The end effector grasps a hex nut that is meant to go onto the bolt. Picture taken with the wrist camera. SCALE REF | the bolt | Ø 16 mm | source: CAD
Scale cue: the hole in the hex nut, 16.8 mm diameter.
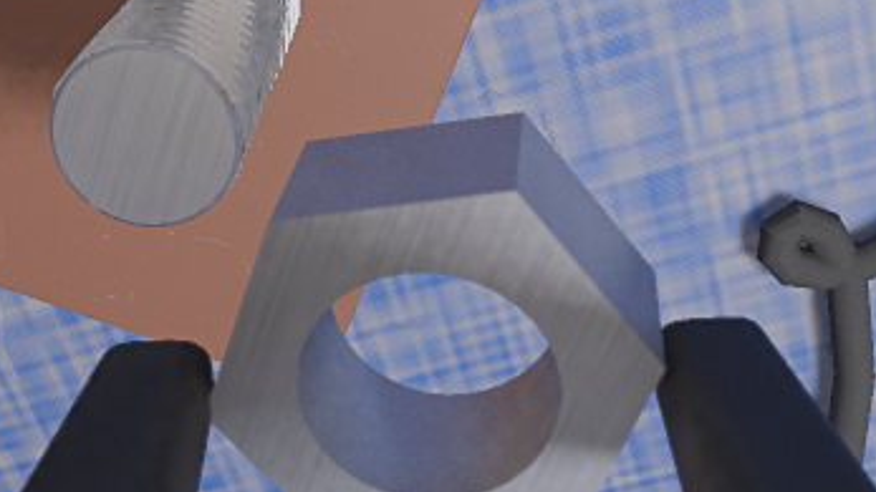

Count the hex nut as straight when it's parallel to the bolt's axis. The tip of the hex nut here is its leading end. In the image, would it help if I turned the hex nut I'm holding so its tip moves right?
No

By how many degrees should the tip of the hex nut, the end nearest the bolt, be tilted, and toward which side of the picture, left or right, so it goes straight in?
4° to the left

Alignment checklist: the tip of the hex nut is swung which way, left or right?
right

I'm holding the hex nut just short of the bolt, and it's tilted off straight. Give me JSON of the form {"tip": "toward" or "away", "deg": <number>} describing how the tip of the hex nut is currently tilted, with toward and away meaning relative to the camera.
{"tip": "toward", "deg": 4}

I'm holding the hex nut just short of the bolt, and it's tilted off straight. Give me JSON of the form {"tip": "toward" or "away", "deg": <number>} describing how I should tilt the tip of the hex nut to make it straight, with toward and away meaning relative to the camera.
{"tip": "away", "deg": 4}

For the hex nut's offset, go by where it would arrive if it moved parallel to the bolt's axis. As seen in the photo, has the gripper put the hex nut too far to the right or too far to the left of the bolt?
It has put it too far to the right.
